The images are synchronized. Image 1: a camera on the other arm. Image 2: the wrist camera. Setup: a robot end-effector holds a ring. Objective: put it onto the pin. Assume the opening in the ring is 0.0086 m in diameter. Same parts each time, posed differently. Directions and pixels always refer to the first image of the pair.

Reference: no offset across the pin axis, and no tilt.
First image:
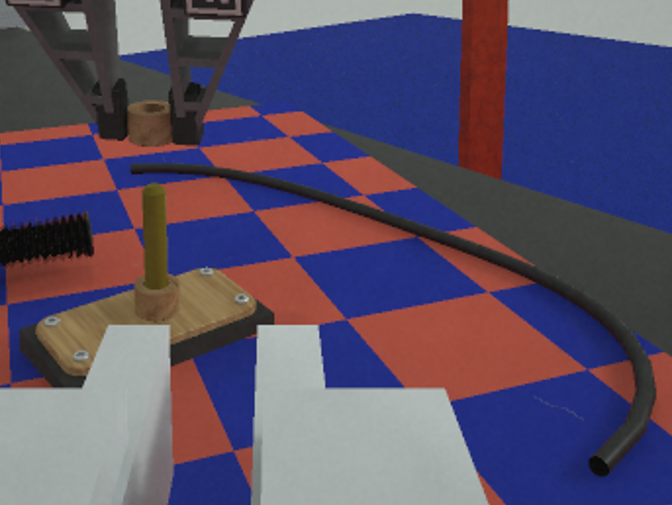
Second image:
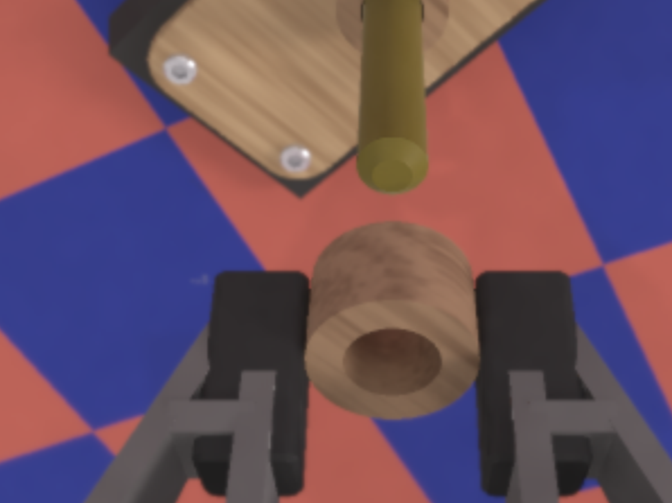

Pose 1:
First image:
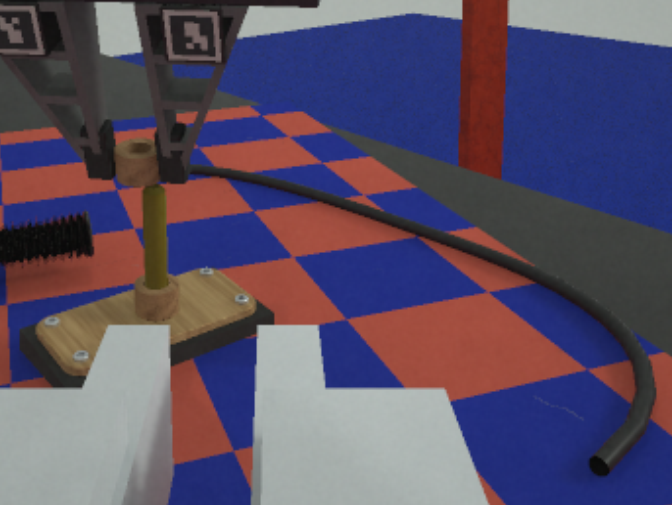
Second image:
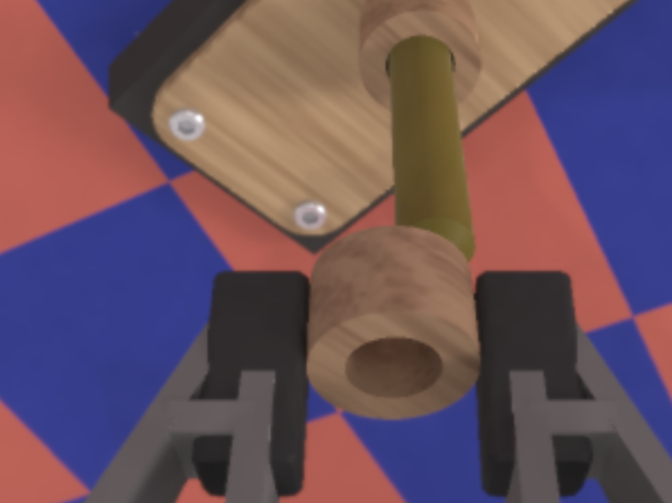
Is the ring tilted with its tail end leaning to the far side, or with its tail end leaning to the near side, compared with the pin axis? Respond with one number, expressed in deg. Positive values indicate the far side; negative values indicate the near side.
-4
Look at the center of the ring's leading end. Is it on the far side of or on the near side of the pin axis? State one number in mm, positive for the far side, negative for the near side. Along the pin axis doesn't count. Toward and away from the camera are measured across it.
1.3
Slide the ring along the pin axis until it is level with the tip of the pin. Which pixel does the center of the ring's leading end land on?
(140, 184)

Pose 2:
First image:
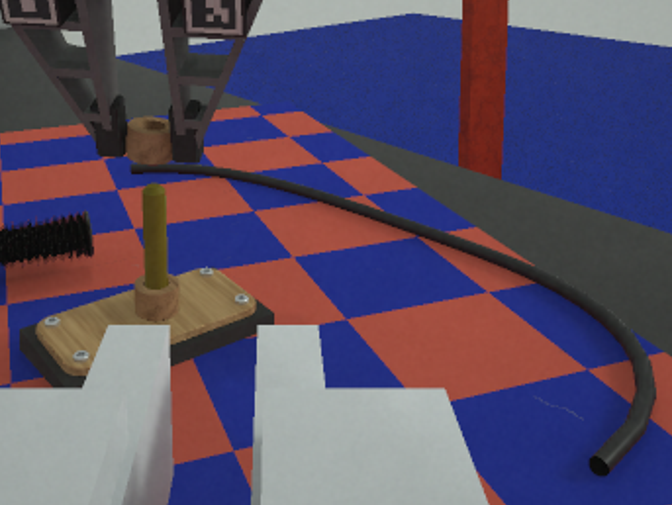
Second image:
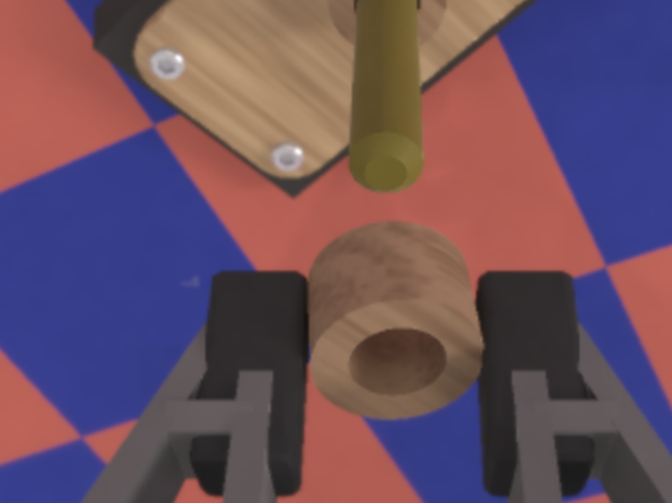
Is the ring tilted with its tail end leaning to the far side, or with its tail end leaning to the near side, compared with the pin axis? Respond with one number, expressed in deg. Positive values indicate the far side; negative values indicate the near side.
-2
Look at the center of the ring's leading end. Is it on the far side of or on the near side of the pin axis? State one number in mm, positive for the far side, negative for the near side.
-3.6
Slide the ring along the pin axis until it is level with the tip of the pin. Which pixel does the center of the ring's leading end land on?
(151, 190)

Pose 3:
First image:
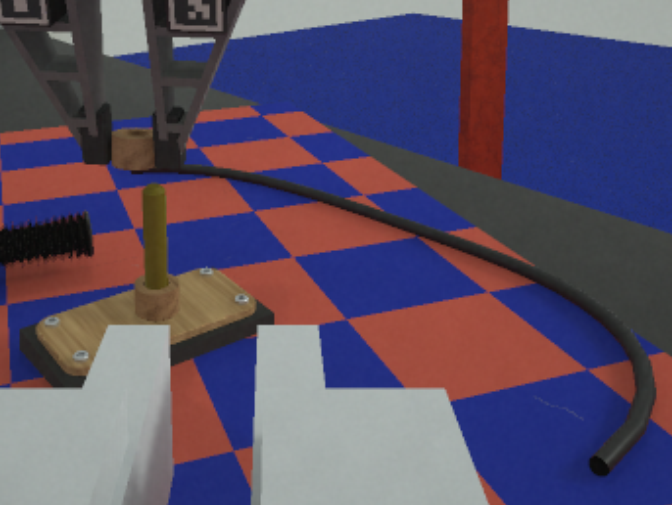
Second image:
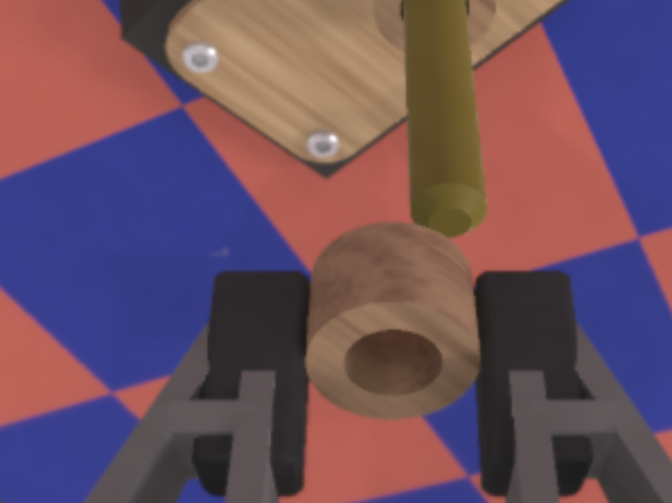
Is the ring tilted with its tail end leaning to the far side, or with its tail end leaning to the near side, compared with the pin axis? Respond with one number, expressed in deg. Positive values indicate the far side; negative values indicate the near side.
6
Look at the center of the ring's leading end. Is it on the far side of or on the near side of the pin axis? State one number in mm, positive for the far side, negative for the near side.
1.5
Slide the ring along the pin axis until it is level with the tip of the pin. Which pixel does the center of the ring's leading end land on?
(136, 184)
